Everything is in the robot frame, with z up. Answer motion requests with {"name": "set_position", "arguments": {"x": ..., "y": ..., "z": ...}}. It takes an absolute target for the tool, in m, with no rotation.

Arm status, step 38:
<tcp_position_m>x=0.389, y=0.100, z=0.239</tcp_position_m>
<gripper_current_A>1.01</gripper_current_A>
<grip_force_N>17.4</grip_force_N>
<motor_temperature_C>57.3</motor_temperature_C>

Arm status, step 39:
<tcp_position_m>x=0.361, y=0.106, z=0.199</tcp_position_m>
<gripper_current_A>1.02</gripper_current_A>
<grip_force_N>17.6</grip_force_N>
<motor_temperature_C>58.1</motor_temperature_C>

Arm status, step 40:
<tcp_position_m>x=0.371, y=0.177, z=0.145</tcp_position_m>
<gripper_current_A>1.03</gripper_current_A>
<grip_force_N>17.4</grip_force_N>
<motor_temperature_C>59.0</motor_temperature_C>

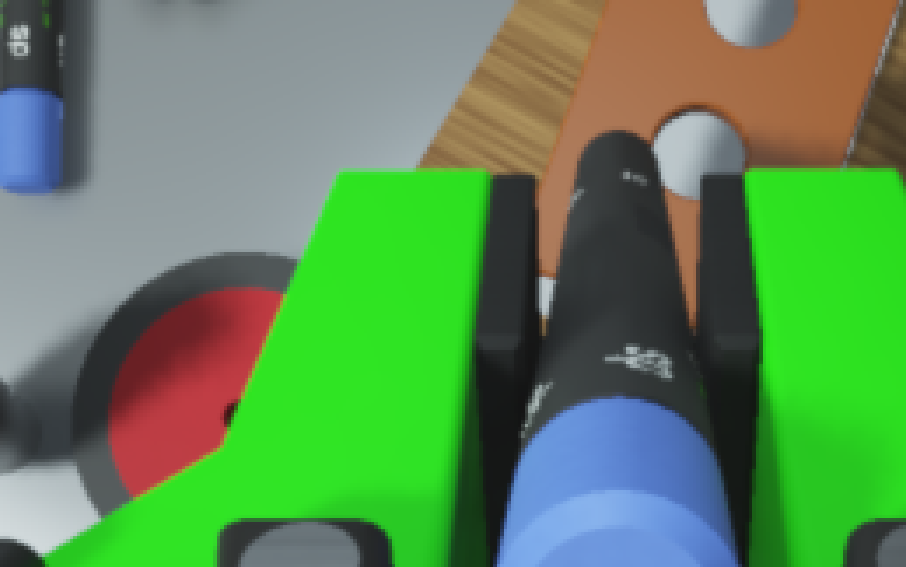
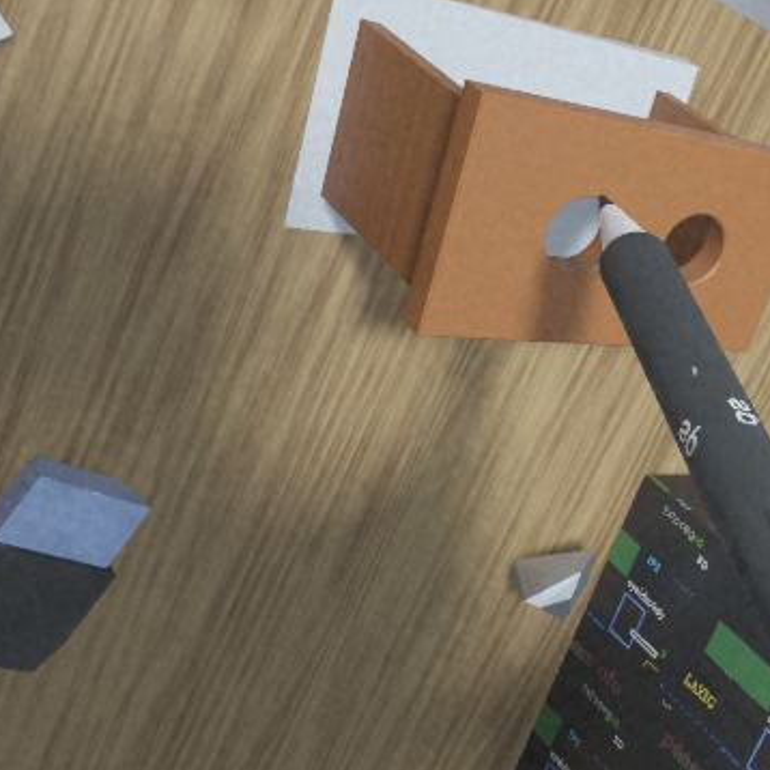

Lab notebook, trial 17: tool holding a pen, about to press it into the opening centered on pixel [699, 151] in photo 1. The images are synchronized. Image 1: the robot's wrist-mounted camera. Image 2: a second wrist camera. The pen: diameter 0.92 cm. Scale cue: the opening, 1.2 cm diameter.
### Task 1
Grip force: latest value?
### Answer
17.4 N
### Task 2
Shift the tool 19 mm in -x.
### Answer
{"name": "set_position", "arguments": {"x": 0.352, "y": 0.177, "z": 0.145}}
